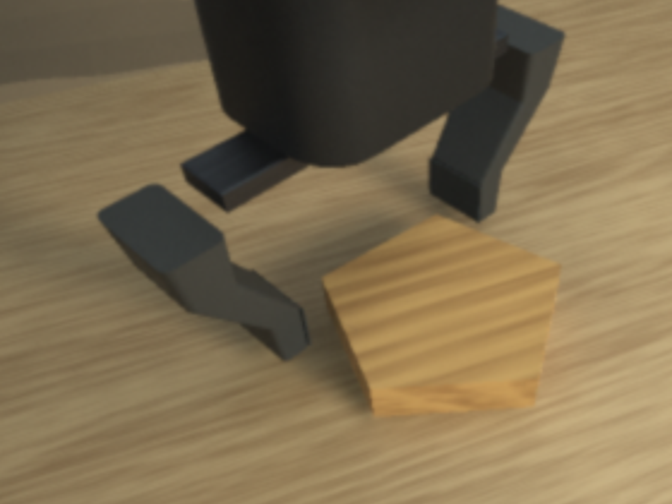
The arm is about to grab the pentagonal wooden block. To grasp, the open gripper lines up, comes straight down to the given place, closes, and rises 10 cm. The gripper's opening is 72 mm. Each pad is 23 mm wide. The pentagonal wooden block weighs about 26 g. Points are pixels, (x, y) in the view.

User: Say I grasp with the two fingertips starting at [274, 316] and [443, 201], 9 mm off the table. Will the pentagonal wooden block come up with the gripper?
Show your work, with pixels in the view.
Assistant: Way in: clear.
The fingers overlap it by 4 mm from their tips.
Width at the pads: 48 mm
Once gripped, the pads press on it about 20° from head-on.
Weight: about 26 g
Center of mass: [445, 314], 28 mm horizontally from the middle of where it's gripped
The pads can hold that.
Answer: Yes
